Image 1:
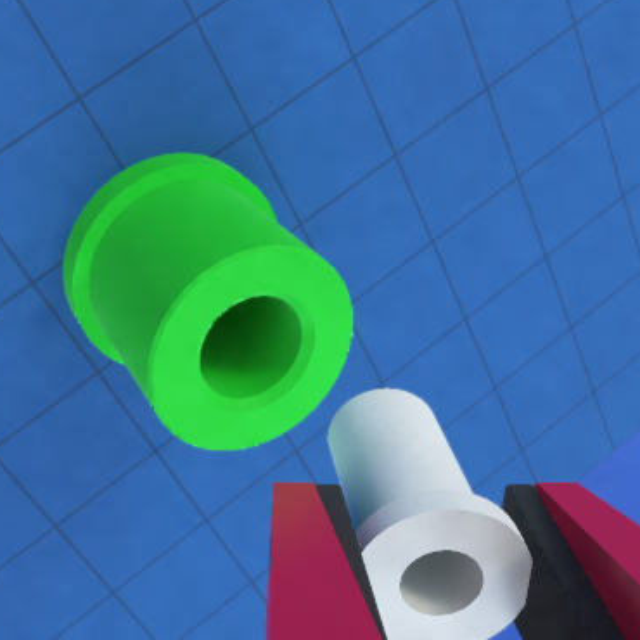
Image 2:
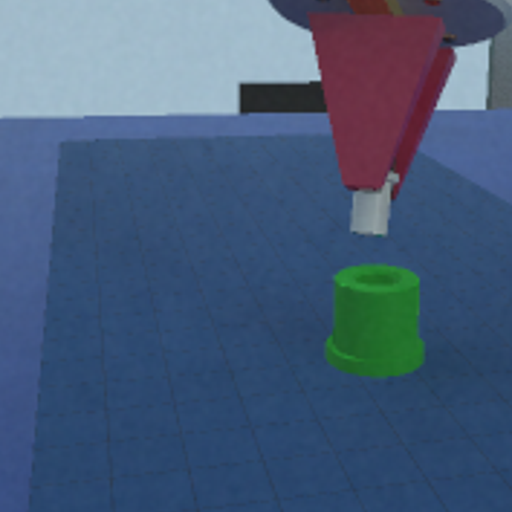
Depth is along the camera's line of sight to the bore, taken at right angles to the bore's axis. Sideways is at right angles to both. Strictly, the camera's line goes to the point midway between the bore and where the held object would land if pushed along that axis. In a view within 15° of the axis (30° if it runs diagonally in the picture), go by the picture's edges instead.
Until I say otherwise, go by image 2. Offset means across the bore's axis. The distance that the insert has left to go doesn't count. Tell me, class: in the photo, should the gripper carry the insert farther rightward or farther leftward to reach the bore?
It should carry it farther rightward.

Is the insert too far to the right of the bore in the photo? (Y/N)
N

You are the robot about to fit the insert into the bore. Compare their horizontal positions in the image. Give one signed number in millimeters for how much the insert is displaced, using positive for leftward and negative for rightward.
+3 mm

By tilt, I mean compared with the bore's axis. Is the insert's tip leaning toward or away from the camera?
It's leaning toward the camera.

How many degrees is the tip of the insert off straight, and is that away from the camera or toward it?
20.7°, toward the camera

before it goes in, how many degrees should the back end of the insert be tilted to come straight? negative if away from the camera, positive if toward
+20.7°

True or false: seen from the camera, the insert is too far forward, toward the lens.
True

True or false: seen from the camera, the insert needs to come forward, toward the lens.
False

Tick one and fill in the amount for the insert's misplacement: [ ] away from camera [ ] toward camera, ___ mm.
Toward camera, 5 mm

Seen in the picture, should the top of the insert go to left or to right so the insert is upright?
left

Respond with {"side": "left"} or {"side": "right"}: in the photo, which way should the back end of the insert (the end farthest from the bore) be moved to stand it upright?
{"side": "left"}

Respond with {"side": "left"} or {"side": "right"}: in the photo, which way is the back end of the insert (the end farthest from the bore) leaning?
{"side": "right"}
